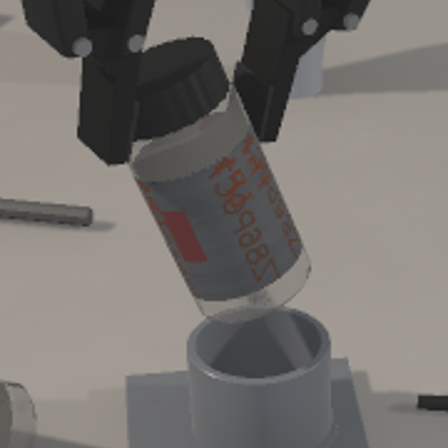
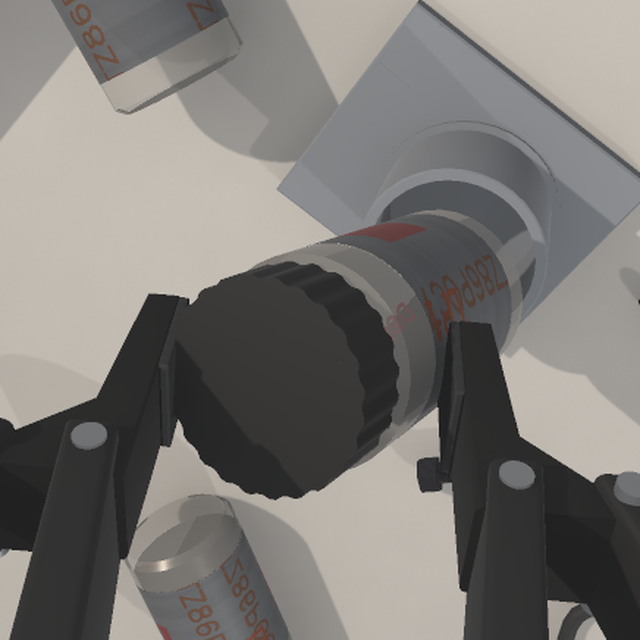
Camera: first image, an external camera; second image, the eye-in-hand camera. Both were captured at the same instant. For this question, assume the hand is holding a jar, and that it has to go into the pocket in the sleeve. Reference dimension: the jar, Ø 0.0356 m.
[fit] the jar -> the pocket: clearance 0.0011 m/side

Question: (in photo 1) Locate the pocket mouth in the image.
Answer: (258, 342)
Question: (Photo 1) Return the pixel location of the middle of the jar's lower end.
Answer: (256, 289)
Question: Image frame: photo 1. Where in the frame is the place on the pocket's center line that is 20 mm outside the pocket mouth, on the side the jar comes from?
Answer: (256, 284)
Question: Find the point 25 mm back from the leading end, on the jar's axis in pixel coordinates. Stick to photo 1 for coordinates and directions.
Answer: (224, 219)
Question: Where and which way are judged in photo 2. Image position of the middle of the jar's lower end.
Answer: (443, 292)
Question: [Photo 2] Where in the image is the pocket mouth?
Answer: (450, 259)
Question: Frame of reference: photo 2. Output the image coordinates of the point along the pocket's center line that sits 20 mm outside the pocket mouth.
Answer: (439, 297)
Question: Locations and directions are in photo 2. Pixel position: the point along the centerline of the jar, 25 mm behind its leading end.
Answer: (395, 317)
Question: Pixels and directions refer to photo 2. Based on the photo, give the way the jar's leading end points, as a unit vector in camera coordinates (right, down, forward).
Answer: [0.46, -0.14, 0.87]
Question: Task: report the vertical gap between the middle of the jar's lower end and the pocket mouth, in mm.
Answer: 18.0
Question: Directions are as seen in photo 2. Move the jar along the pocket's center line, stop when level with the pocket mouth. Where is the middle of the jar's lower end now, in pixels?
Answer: (453, 258)
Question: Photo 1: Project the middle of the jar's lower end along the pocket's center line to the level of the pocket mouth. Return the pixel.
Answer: (259, 340)
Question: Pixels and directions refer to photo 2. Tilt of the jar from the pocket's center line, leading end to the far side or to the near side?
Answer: Far side
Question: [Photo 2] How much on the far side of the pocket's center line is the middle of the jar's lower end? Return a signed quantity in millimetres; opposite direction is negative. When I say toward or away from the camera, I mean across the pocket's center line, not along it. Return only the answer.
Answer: -0.4
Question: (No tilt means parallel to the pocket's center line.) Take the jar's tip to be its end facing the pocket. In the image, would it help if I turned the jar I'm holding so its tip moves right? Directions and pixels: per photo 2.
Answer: No
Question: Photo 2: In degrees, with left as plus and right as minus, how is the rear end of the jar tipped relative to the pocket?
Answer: +17°
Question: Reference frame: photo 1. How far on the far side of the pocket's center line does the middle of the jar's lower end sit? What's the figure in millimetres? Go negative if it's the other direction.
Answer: 0.6
